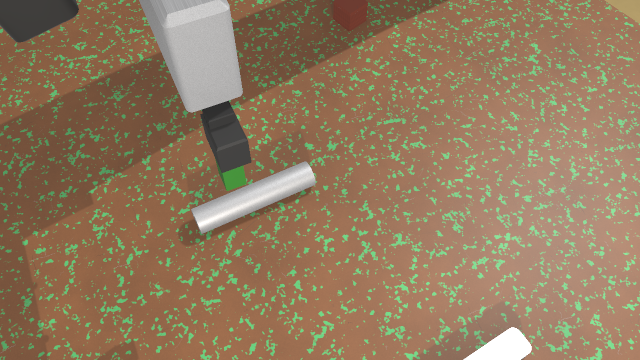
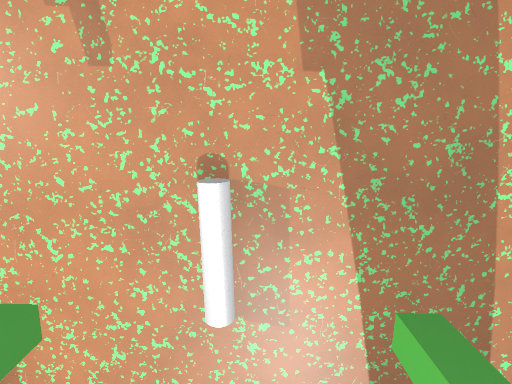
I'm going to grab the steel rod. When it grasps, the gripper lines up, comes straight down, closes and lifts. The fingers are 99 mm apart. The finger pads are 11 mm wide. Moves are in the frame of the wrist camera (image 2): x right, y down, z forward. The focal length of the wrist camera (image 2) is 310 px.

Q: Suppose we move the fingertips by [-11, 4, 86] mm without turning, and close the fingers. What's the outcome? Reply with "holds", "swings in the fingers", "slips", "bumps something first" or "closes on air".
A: closes on air

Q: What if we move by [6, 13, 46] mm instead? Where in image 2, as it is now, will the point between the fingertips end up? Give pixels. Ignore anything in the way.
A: [245, 307]
